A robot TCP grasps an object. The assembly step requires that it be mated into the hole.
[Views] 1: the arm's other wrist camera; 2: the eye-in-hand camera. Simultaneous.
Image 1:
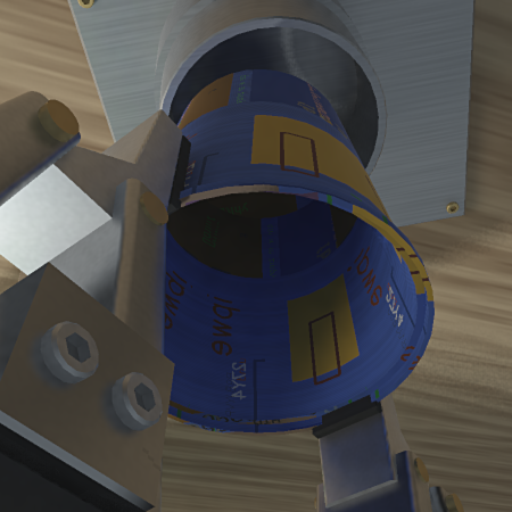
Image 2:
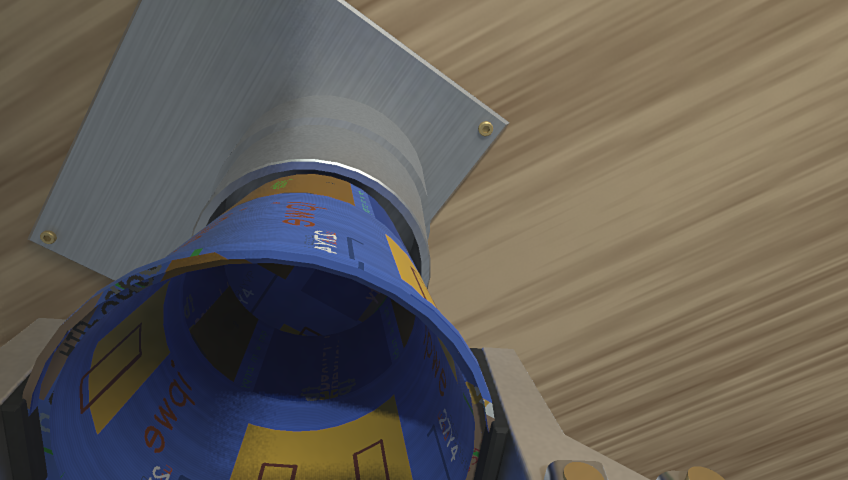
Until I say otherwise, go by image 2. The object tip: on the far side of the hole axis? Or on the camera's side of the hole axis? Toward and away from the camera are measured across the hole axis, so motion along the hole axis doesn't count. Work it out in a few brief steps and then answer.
Image 2: tip at (312, 260), hole at (312, 272)
Image 1: tip at (259, 150), hole at (274, 135)
Let g be the gap along the axis, d the offset away from image 2's camera, and s the offset to the right in image 2
s ≈ -0.5 mm
In image 2 it looks -2.8 mm out along the axis: 0.53 g + 0.85 d = -2.8
In image 1 it looks -4.3 mm across the axis (right is positive): 0.96 d - 0.28 s = -4.3
Solving: g = 2.1 mm, d = -4.6 mm
Answer: camera's side
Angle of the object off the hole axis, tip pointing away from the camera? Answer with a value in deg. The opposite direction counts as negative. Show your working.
If it were straight, the object would be seen about 31° from end-on
It's seen about 25° from end-on
Its back end leans 31 - 25 = 6° towards the camera, so its tip points away from the camera
Answer: 6
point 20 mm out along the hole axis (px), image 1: (283, 174)
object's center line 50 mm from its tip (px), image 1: (259, 281)
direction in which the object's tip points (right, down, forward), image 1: [-0.01, -0.64, 0.77]
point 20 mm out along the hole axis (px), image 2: (302, 321)
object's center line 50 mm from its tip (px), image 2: (283, 395)
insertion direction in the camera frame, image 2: [-0.07, -0.47, 0.88]
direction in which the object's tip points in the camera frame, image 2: [-0.10, -0.38, 0.92]
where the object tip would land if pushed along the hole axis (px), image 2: (313, 255)
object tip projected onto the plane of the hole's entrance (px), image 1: (259, 146)
